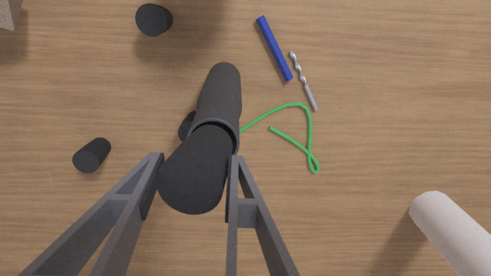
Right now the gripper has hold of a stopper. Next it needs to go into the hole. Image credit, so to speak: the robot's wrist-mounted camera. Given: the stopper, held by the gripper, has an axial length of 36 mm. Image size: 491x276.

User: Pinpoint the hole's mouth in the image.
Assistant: [212, 143]

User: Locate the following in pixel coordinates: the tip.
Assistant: [211, 144]

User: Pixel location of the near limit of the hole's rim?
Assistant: [216, 121]

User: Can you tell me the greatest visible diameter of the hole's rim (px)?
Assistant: 48 px

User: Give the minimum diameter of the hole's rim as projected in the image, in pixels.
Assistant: 43 px

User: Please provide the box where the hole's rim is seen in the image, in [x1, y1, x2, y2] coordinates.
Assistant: [188, 121, 236, 164]

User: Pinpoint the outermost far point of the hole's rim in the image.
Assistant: [209, 164]

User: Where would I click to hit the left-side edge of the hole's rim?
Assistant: [189, 139]

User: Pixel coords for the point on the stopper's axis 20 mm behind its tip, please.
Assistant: [200, 165]

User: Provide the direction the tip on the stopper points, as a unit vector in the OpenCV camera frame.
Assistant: [0.11, -0.39, 0.91]

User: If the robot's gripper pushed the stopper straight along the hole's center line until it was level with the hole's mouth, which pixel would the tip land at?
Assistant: [212, 136]

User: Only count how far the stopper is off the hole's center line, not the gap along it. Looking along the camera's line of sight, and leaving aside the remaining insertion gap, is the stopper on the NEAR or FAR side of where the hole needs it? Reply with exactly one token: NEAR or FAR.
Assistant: NEAR

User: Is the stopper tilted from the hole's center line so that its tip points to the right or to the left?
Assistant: Right

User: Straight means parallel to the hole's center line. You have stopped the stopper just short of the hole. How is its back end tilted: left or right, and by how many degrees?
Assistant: Left, 8°

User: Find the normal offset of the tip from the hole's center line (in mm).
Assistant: 3.7 mm
